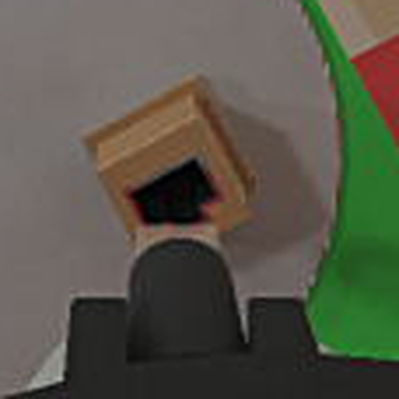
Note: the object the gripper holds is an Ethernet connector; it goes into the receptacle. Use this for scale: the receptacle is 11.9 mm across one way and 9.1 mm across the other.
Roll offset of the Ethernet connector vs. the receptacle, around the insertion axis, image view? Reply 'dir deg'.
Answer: cw 28
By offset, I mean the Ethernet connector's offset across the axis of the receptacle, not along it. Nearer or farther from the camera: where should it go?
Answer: nearer
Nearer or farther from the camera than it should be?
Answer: farther
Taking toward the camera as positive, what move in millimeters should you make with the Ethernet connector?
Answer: 2.2 mm
